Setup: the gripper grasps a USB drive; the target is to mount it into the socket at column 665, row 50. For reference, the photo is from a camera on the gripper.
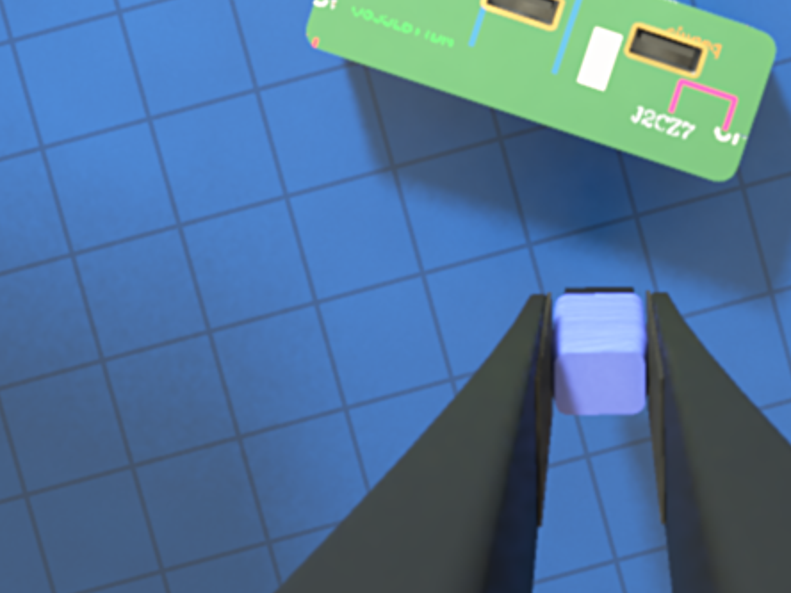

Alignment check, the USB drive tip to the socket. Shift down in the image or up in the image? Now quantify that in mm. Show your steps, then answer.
Leading end at (599, 299), socket at (665, 50)
Gap along the axis ≈ 0.1 mm
Pushed straight in, it lands at (599, 299)
Its miss has a component of 248.4 px down in the image
Scale that way ≈ 5.74 px/mm
Offset = 248.4 / 5.74 = 43.3 mm
Answer: Up, 43.3 mm
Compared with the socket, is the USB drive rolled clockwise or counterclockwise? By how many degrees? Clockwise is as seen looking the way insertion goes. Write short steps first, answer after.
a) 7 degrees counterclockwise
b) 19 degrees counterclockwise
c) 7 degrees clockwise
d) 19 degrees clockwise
Across its leading end, its midline runs from (564, 299) to (633, 298)
Matched to the socket, that would run from (566, 288) to (632, 310)
So it's rolled about 19° counterclockwise
Answer: b
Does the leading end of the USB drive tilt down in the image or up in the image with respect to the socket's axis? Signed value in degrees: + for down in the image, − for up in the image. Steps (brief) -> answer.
Leading end at (599, 299)
30 mm back along its center line: (599, 366)
If it were straight, that would be at (599, 366)
The difference has a component of 0.0 px up in the image
At about 6.85 px/mm, that's 0.0 / 6.85 = 0.0 mm
Its rear end leans asin(0.0 / 30) = 0° that way
Answer: 0
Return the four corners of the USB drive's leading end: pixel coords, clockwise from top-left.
(564, 287), (633, 285), (634, 311), (564, 312)
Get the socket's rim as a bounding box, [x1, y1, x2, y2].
[628, 26, 703, 74]
